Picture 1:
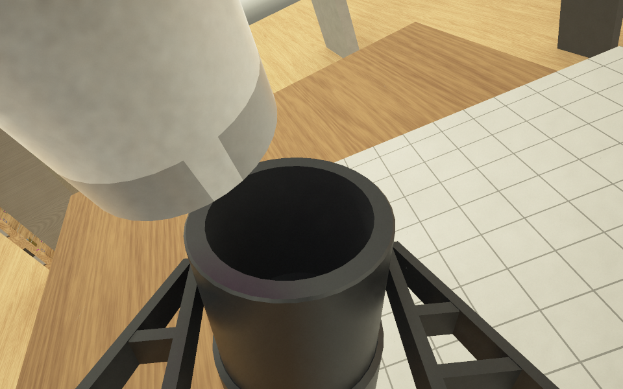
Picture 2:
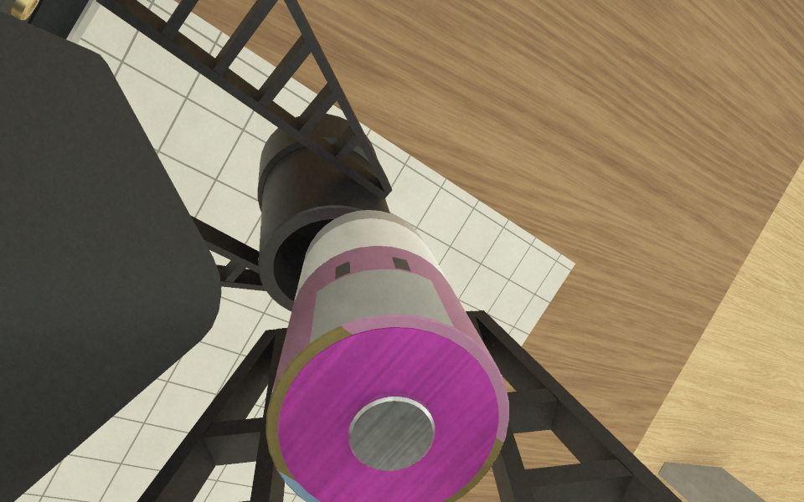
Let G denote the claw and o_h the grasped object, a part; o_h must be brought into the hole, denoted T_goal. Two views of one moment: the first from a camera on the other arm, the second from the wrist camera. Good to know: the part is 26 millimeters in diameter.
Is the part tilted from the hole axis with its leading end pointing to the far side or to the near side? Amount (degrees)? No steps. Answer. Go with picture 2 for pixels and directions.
far side, 20°
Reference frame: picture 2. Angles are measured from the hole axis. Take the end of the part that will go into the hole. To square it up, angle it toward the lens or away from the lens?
Toward the lens
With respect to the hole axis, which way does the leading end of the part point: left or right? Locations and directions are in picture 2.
right
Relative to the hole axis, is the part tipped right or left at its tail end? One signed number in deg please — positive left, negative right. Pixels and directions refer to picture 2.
+2
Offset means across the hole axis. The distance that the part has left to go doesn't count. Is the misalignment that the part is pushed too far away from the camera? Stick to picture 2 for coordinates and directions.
No
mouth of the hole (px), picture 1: (289, 213)
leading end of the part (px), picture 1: (180, 134)
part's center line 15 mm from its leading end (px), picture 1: (107, 29)
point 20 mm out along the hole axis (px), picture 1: (281, 103)
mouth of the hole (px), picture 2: (332, 267)
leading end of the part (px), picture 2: (368, 272)
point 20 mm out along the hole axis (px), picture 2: (340, 325)
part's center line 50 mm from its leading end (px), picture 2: (391, 428)
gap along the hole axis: 18.2 mm
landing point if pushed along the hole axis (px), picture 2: (357, 223)
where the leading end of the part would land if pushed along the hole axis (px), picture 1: (207, 234)
